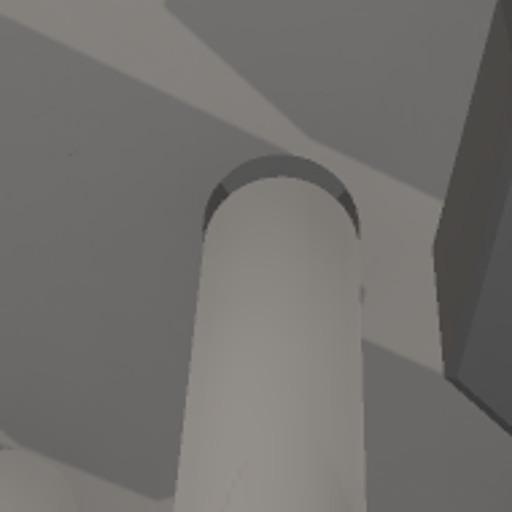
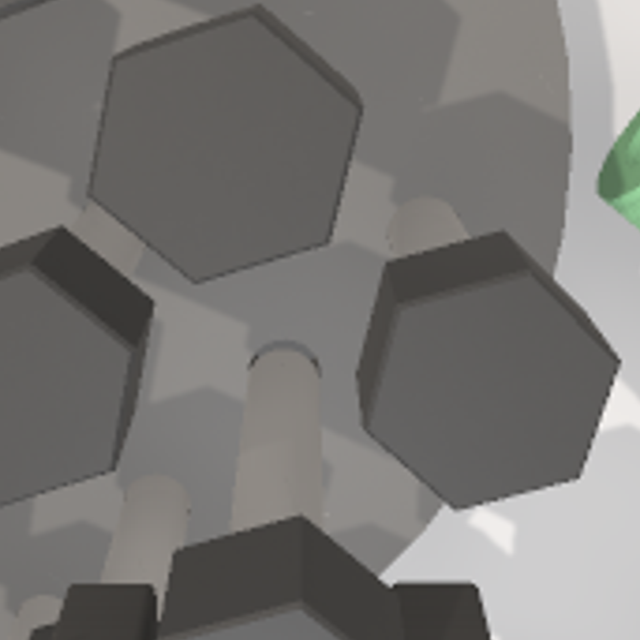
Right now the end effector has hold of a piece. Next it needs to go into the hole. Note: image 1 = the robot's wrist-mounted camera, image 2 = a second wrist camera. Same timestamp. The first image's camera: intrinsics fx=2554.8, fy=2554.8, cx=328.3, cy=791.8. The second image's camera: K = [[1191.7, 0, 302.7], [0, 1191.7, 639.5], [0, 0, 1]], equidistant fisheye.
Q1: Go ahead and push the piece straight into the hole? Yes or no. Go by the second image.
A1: Yes. It's lined up and straight, so slide it straight in.
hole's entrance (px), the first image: (281, 230)
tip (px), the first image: (281, 252)
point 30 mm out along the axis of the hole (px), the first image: (273, 405)
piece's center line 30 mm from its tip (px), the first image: (273, 432)
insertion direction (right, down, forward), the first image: [0.00, -0.55, 0.84]
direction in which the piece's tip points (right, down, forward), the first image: [0.00, -0.54, 0.84]
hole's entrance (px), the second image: (284, 373)
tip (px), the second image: (283, 383)
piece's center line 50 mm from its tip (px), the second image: (277, 534)
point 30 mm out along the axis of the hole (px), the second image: (281, 449)
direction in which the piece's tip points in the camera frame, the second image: [0.00, -0.54, 0.84]
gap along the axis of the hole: 4.2 mm
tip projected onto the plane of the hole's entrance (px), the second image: (283, 373)
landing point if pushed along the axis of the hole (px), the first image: (282, 230)
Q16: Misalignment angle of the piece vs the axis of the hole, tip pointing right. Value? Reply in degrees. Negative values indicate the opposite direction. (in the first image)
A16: 0
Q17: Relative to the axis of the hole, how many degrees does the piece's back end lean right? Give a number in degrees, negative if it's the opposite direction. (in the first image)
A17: 0
